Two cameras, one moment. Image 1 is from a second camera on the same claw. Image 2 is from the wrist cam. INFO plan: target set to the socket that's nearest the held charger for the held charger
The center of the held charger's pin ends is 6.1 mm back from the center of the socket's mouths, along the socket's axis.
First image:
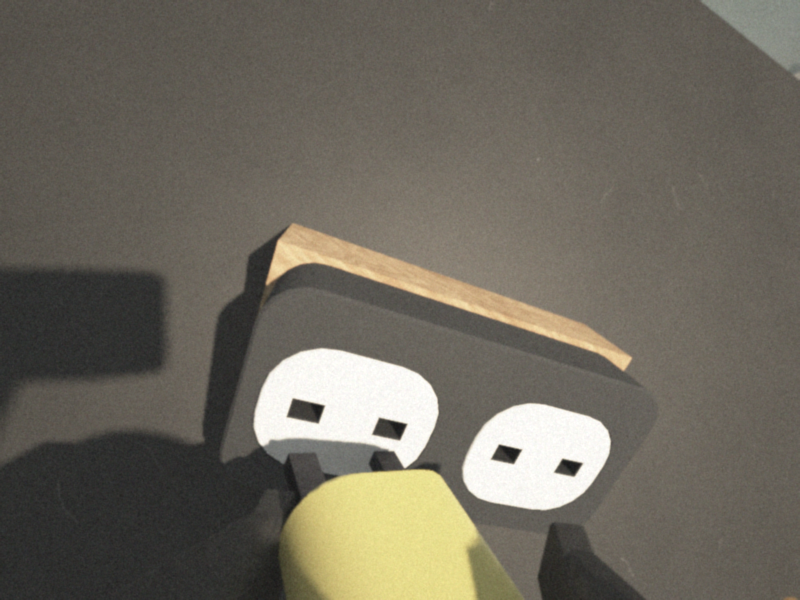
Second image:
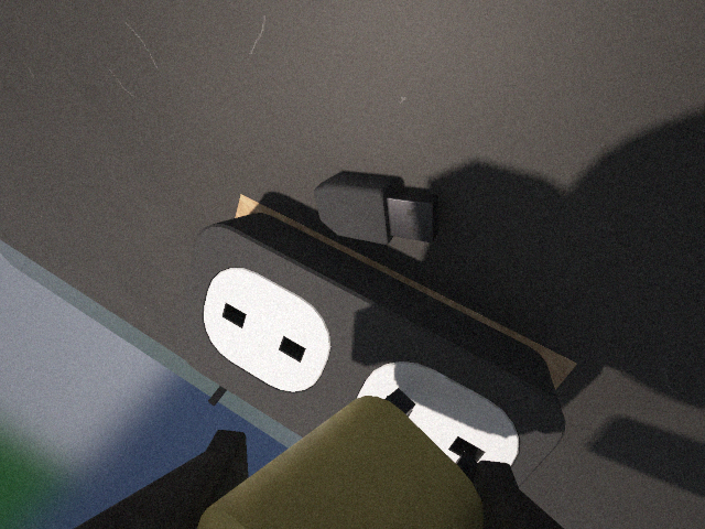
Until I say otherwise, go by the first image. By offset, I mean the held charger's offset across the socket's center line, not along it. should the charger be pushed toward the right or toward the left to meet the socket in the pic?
toward the right
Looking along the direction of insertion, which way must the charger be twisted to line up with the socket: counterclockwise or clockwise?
counterclockwise
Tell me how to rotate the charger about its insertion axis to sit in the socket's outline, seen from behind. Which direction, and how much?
Counterclockwise, 3 degrees
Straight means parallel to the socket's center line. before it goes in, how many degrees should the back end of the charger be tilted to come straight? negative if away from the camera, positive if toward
+5°
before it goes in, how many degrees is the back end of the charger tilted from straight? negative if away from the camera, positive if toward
-5°
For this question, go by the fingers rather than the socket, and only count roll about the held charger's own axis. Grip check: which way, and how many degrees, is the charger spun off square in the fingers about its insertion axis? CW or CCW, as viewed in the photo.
CW 23°
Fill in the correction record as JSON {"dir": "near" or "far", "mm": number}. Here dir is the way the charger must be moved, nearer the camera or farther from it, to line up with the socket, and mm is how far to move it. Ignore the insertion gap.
{"dir": "near", "mm": 5.9}
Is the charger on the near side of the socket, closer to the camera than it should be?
No
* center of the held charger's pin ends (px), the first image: (342, 456)
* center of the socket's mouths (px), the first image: (349, 420)
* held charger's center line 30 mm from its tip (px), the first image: (395, 576)
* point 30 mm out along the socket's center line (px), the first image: (349, 526)
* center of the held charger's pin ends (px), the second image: (436, 430)
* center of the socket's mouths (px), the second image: (430, 429)
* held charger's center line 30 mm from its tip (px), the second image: (372, 509)
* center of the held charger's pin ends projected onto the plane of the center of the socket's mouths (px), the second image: (439, 414)
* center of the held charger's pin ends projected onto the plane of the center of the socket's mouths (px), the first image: (342, 439)
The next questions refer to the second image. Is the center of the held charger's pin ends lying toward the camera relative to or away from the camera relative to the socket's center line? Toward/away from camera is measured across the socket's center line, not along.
toward
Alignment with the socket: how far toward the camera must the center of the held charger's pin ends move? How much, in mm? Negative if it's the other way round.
-5.9
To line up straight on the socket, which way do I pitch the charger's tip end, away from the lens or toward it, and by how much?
Toward the lens, 5°
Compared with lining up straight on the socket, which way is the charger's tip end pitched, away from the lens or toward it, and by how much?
Away from the lens, 5°
